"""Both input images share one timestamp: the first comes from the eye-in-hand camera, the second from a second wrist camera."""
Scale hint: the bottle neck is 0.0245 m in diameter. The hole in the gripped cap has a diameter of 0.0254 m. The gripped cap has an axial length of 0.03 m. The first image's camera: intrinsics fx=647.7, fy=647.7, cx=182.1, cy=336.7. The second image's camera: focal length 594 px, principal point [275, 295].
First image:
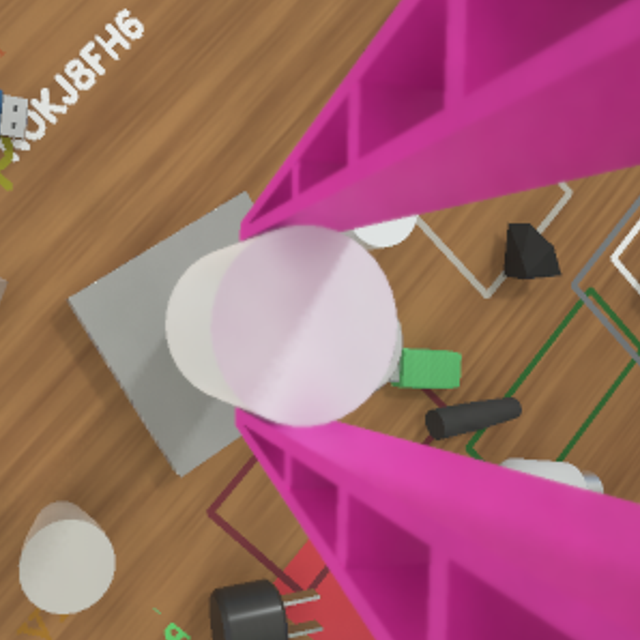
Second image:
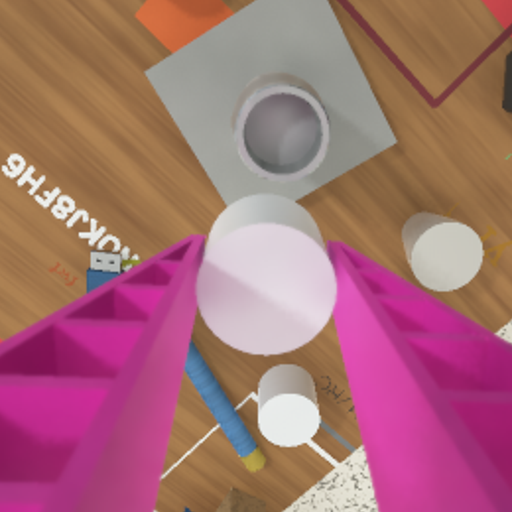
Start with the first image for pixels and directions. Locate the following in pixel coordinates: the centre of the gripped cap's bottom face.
[240, 324]
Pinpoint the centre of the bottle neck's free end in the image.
[353, 342]
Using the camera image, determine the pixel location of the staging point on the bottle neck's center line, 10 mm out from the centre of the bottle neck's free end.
[378, 344]
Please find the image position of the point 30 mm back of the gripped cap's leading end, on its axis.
[306, 326]
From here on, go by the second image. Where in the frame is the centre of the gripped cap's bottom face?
[265, 250]
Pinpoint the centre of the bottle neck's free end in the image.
[282, 134]
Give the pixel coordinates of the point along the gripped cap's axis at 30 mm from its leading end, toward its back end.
[266, 291]
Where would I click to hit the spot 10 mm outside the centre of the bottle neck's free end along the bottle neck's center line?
[284, 139]
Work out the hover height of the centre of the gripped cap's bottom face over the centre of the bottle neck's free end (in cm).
0.8 cm
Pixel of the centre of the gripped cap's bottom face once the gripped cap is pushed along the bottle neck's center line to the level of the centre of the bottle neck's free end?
[264, 242]
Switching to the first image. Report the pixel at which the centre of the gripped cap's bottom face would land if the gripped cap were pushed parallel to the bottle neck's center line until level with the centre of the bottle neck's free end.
[227, 324]
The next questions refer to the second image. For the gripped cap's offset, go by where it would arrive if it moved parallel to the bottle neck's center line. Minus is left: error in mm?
-5 mm
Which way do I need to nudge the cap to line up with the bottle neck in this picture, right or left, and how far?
Right, 5 mm
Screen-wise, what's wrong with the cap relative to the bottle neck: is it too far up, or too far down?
It's too far down on the screen.
